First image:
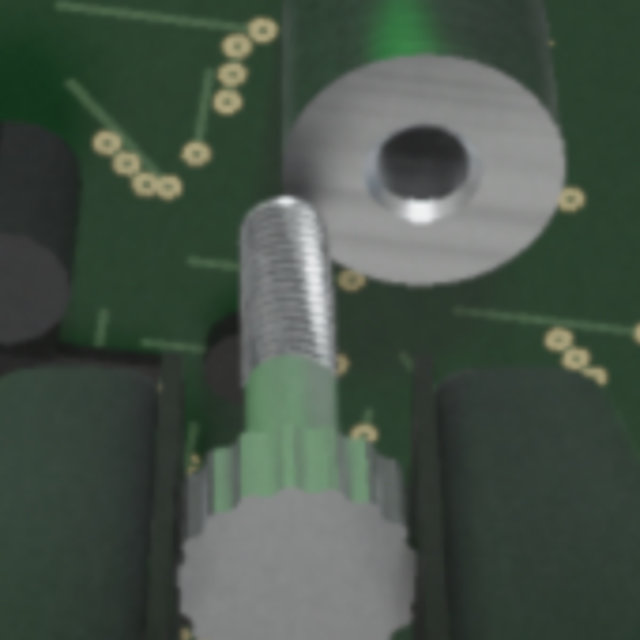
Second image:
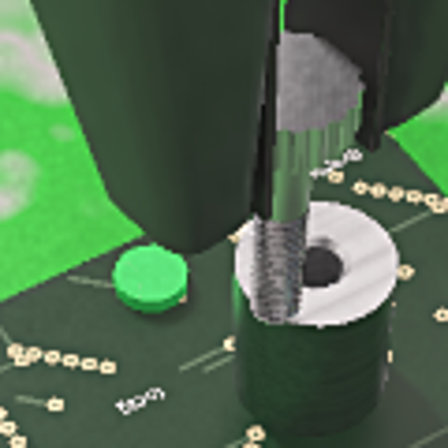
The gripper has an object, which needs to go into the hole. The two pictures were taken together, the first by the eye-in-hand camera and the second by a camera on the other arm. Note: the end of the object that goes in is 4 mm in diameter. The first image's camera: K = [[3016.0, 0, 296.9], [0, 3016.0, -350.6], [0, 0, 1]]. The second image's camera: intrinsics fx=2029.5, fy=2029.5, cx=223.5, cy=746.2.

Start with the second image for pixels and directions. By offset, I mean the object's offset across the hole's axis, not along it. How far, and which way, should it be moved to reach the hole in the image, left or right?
3.0 mm right
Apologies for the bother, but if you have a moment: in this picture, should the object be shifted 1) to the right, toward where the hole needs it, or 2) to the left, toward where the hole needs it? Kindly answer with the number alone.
1
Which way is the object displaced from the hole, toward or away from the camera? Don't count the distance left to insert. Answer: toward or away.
toward
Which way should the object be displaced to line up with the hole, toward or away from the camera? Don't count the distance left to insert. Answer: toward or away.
away
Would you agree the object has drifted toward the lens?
Yes
